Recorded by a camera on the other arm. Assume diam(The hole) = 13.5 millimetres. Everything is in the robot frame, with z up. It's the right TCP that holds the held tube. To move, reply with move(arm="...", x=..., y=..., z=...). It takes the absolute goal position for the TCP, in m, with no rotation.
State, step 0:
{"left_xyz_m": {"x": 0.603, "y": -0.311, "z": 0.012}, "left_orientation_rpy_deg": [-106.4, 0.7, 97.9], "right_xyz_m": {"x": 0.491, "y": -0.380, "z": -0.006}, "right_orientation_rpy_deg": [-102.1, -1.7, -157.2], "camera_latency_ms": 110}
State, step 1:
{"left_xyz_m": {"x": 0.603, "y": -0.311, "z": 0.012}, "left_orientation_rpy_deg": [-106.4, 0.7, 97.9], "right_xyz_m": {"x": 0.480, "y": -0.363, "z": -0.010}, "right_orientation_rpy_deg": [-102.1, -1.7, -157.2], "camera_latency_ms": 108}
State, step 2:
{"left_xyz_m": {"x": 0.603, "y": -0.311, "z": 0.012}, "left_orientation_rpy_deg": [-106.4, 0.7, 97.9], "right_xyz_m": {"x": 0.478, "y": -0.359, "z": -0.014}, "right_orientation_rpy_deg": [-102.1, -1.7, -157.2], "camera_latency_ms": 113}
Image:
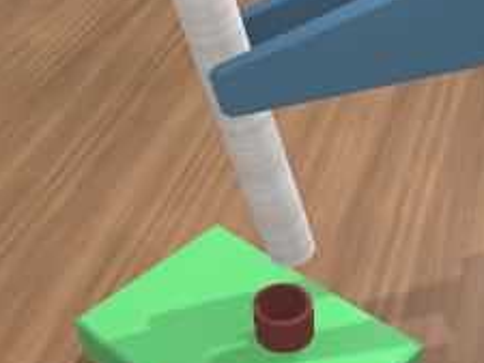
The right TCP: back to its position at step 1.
move(arm="right", x=0.480, y=-0.363, z=-0.010)

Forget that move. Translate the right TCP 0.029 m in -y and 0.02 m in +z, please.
move(arm="right", x=0.478, y=-0.388, z=0.006)

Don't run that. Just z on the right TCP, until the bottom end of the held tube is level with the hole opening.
move(arm="right", x=0.478, y=-0.359, z=-0.024)
